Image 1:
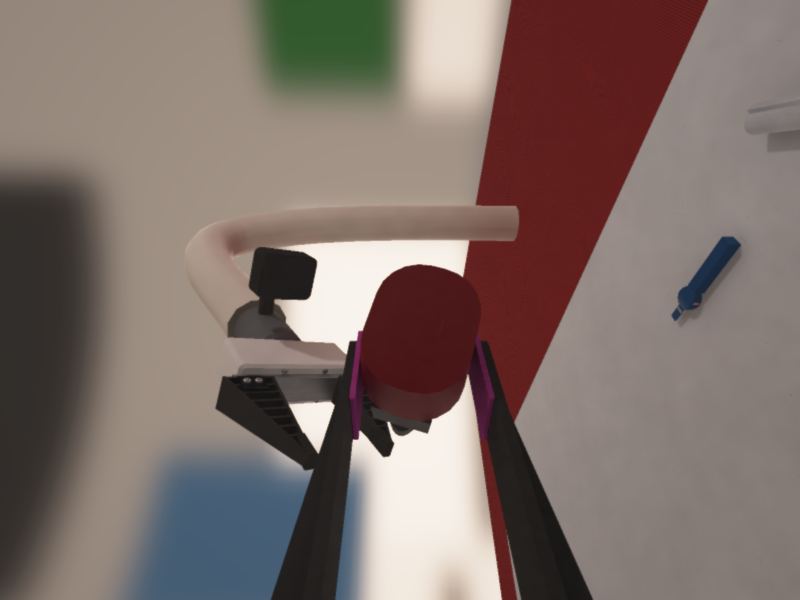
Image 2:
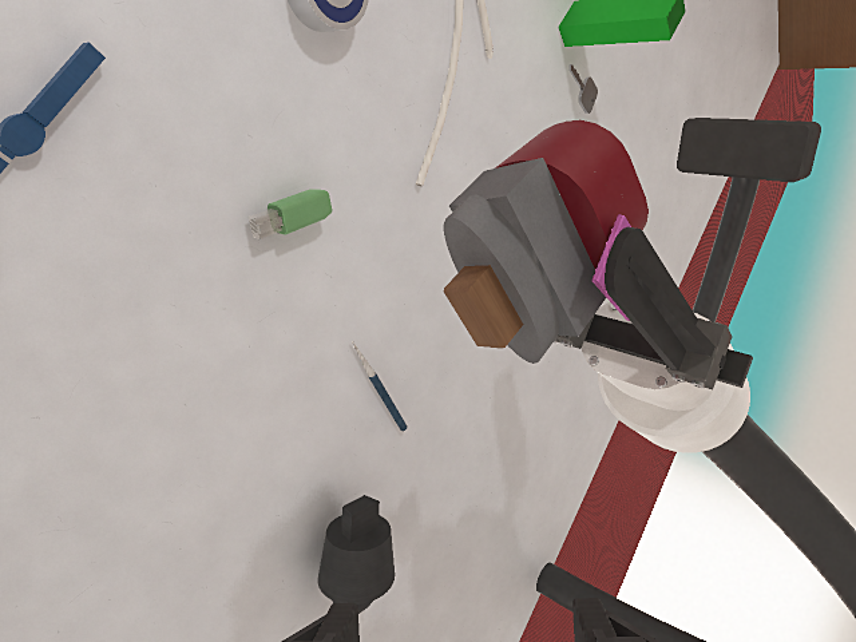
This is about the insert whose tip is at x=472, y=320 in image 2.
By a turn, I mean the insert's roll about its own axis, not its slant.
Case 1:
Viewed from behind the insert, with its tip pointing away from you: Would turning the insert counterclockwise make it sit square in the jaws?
Yes

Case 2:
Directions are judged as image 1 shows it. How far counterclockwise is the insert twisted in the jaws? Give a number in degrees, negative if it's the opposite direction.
-16
